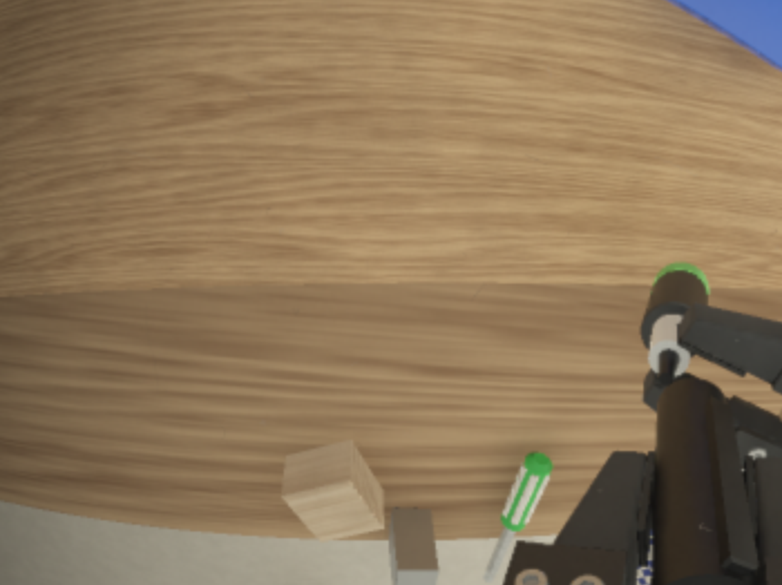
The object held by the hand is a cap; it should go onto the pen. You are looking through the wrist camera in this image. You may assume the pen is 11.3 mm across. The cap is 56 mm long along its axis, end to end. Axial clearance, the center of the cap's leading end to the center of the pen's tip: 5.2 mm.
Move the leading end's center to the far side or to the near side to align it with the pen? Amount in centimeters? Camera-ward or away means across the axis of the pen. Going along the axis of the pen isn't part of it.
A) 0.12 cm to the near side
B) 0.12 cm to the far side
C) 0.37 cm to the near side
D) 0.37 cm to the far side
C
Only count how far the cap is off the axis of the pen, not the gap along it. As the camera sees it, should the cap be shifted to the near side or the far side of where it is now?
the near side
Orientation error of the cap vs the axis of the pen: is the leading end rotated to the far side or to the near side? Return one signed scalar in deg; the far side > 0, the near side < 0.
1.0
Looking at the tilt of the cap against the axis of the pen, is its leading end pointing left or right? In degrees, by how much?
Left, 3.9°
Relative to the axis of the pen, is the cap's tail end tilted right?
Yes
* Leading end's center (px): [692, 407]
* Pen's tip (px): [665, 378]
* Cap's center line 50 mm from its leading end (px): [703, 580]
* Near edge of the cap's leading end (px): [696, 377]
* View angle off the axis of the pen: 29.8°
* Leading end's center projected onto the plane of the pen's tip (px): [693, 396]
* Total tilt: 4.0°
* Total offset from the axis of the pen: 0.77 cm
